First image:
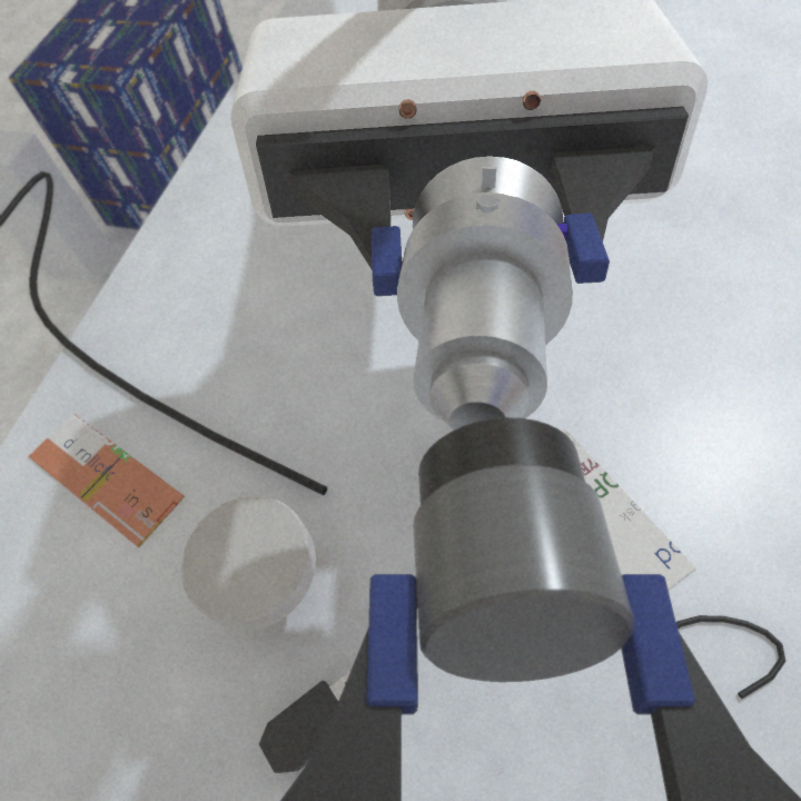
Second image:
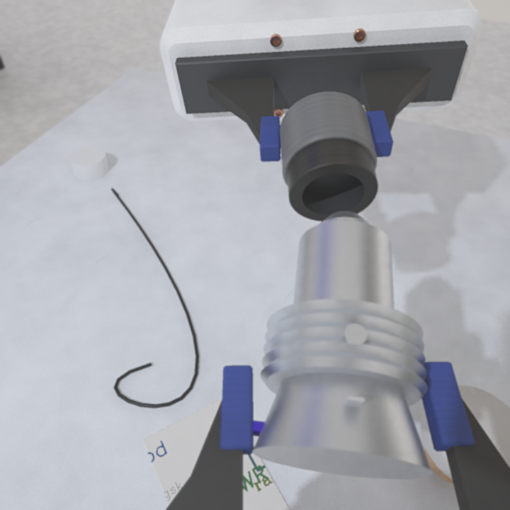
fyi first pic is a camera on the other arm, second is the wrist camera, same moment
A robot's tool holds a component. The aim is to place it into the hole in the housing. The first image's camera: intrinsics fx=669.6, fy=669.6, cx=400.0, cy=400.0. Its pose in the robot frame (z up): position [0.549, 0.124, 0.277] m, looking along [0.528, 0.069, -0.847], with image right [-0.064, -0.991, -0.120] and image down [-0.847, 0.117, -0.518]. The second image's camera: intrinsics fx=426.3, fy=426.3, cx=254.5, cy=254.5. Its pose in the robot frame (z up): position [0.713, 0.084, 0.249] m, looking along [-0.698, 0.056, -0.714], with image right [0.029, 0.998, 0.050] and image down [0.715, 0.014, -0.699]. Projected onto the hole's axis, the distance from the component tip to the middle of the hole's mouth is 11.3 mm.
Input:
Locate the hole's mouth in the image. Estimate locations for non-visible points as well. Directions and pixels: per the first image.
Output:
(497, 468)
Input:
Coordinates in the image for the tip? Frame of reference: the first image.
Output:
(477, 421)
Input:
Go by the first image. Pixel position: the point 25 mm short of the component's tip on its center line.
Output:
(481, 336)
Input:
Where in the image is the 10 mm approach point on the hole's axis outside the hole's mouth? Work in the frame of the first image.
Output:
(490, 426)
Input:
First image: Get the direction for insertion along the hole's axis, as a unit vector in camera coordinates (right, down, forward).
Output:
[0.03, 0.73, -0.68]
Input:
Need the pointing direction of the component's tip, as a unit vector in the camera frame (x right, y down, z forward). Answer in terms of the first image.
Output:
[-0.11, 0.72, -0.68]
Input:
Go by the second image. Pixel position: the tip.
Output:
(344, 222)
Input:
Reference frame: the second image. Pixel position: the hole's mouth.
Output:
(333, 195)
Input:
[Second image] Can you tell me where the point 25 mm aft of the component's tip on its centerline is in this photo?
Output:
(342, 293)
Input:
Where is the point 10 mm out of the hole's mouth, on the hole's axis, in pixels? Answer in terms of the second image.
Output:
(336, 219)
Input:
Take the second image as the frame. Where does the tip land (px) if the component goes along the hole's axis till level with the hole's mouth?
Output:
(340, 194)
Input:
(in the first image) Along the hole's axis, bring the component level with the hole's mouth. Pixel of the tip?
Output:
(484, 468)
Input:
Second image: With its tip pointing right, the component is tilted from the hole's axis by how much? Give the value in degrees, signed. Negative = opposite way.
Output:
8
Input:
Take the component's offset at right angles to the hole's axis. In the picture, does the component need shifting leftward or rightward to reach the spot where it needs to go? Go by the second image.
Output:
It needs shifting leftward.
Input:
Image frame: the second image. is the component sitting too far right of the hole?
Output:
yes
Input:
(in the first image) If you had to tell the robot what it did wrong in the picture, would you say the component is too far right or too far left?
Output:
I'd say it's too far left.
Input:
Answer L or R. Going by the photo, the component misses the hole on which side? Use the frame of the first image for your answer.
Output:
L
